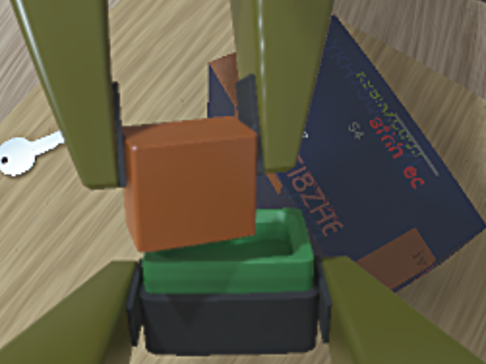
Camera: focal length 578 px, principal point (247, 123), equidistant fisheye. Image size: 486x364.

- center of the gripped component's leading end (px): (189, 228)
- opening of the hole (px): (228, 233)
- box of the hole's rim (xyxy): [160, 214, 295, 254]
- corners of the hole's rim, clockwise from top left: (169, 216), (287, 214), (295, 251), (160, 254)
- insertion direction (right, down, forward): [0.01, 0.96, 0.28]
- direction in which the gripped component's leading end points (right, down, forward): [-0.01, 0.96, 0.28]
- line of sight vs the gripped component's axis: 64°
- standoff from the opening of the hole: 6 mm
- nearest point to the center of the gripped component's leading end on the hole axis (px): (227, 207)
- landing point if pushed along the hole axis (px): (190, 256)
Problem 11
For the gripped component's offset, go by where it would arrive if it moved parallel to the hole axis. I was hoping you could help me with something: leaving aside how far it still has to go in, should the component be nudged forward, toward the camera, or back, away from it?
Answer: back
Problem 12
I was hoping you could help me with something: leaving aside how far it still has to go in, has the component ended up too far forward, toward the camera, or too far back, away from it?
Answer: forward
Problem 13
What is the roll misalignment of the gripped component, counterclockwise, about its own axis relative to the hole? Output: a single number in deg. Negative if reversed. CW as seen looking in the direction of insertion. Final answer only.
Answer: 20
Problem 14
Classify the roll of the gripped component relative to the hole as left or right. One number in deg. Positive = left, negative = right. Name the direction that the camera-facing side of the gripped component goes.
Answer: -20
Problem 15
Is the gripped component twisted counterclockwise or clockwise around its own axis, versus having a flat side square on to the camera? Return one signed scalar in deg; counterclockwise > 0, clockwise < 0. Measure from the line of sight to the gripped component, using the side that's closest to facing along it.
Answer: 15
